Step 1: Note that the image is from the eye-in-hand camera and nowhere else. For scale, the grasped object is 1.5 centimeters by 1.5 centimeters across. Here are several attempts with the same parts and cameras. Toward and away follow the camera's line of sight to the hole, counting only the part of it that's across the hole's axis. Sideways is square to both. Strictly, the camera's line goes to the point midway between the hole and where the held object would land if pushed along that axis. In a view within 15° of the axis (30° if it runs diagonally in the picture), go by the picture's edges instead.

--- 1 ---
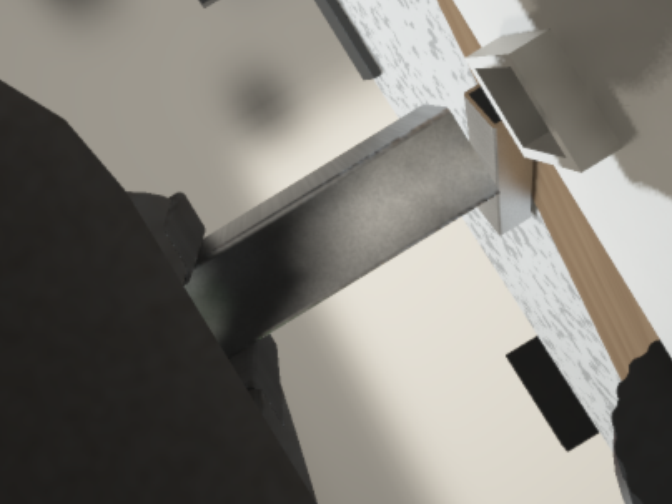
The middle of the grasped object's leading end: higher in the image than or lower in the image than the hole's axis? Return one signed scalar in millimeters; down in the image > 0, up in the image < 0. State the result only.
0.0
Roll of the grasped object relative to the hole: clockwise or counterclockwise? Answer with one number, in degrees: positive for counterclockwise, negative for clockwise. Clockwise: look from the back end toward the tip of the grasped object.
0
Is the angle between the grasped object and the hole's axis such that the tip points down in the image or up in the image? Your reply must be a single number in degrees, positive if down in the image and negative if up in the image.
0
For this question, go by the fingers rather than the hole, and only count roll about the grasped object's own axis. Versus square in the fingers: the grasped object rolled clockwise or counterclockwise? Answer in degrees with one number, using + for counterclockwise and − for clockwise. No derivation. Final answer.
0
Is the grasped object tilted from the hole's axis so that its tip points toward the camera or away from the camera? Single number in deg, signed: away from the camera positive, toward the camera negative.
0

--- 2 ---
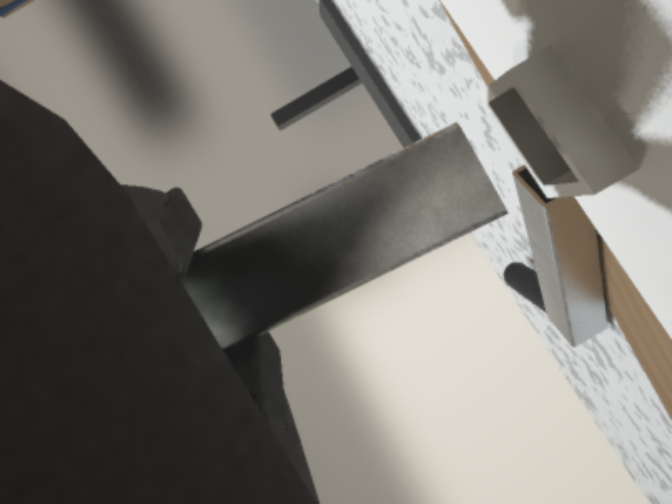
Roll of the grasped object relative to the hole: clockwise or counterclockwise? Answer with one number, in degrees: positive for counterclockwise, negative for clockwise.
-1
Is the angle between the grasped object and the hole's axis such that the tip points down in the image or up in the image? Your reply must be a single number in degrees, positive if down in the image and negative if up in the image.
+4
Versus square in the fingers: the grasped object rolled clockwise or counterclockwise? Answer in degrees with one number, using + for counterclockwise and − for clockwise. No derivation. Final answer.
+12

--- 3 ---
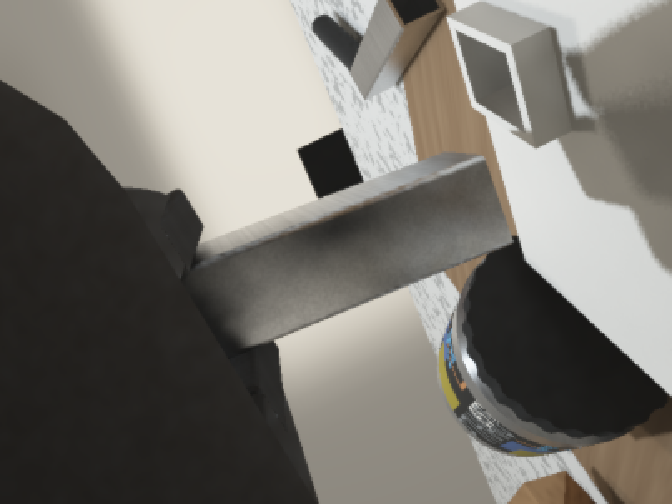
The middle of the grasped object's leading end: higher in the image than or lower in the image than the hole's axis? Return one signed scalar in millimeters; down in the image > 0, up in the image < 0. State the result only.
+16.4
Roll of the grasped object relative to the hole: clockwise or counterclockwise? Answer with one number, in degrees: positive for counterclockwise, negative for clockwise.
+23
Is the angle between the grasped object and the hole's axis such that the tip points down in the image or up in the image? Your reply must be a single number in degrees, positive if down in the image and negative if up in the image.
+5
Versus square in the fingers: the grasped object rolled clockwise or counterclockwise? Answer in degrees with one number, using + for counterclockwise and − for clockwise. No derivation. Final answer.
-1
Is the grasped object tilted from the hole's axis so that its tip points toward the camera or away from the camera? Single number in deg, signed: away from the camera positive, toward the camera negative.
+6

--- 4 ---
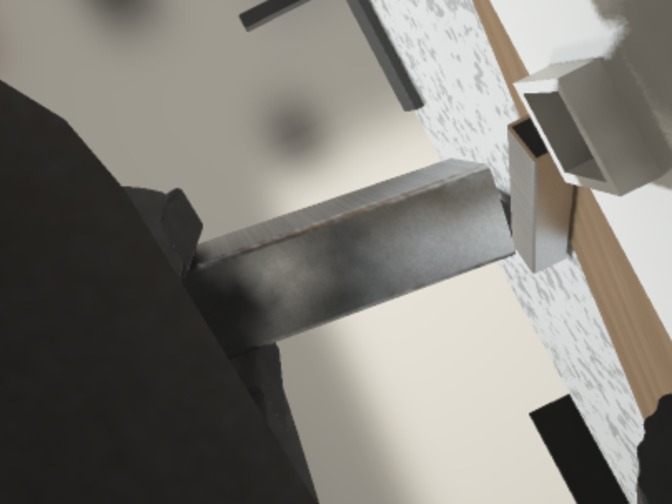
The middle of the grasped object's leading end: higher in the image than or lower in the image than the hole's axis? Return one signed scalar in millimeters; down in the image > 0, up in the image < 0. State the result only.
+4.1
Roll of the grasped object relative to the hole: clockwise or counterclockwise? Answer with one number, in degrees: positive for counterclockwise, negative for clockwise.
-4
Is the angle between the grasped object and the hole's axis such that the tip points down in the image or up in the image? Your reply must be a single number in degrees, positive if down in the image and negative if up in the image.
+7
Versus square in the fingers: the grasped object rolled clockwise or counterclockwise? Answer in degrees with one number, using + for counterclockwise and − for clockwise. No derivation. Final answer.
-2
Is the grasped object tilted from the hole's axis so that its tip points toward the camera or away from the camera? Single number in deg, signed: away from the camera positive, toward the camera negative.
+12

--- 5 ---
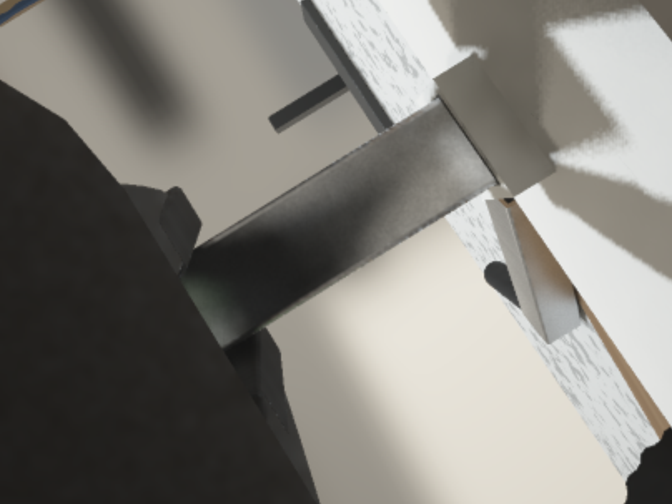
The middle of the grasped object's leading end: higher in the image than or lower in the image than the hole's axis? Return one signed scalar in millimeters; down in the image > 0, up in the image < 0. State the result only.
+0.1
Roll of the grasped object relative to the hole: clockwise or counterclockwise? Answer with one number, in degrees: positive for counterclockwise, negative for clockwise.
0
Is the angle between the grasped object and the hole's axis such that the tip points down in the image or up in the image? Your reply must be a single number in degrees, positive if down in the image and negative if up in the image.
0
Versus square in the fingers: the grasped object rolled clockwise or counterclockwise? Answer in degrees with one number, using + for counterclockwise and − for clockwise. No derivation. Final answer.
+13
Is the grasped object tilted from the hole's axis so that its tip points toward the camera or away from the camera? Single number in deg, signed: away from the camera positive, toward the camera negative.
0

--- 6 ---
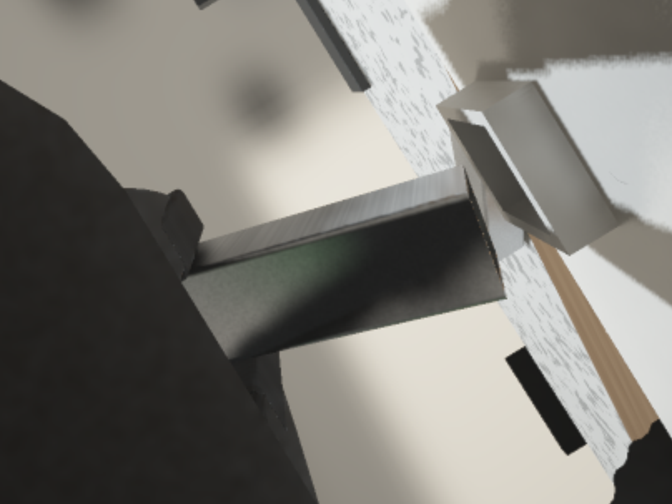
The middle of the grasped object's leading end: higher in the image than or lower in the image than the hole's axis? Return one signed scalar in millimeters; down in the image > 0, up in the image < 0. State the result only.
+5.2
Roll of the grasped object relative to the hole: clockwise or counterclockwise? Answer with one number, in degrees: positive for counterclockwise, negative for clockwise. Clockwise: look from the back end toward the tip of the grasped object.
0
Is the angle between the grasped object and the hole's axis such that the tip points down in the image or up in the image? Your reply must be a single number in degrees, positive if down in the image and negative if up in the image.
+16
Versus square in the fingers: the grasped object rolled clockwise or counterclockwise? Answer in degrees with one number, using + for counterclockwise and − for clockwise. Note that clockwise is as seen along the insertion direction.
+2
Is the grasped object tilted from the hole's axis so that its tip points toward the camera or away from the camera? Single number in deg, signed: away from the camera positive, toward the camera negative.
-13

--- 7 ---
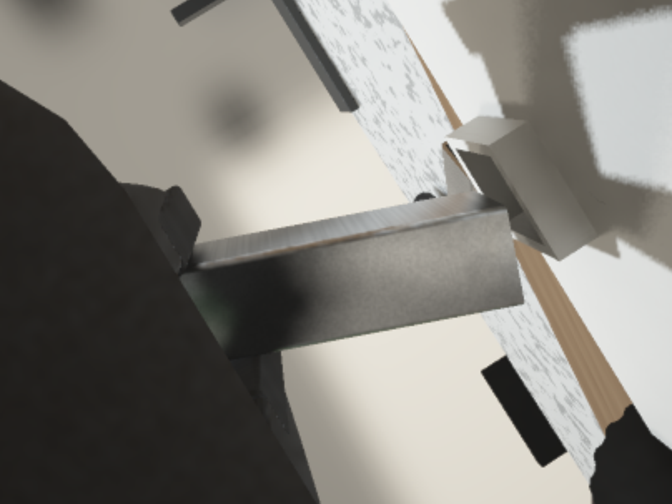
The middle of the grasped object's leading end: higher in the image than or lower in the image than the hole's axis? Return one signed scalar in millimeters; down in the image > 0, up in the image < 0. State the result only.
+6.4
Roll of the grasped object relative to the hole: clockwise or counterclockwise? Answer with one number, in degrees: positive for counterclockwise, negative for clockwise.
0
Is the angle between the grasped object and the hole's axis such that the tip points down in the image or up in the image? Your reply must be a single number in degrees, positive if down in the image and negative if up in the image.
+20
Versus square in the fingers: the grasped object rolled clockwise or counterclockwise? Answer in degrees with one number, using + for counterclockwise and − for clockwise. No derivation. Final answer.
0

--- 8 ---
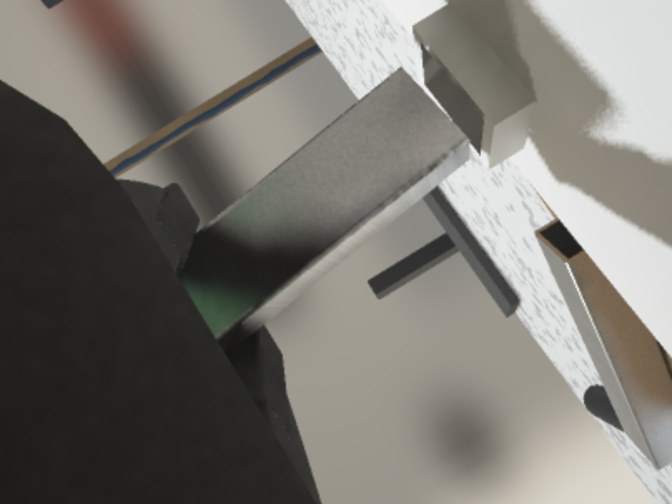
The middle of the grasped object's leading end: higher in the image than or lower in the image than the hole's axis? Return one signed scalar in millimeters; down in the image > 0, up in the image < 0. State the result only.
+0.6
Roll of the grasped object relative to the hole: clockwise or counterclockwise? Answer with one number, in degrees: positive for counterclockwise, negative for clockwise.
-5
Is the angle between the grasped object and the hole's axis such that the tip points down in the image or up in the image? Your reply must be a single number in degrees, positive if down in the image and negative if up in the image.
-7
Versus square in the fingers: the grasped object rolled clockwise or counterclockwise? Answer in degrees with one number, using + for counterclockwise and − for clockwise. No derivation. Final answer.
+25
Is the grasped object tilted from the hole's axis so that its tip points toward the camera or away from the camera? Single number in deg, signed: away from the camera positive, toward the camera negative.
-4
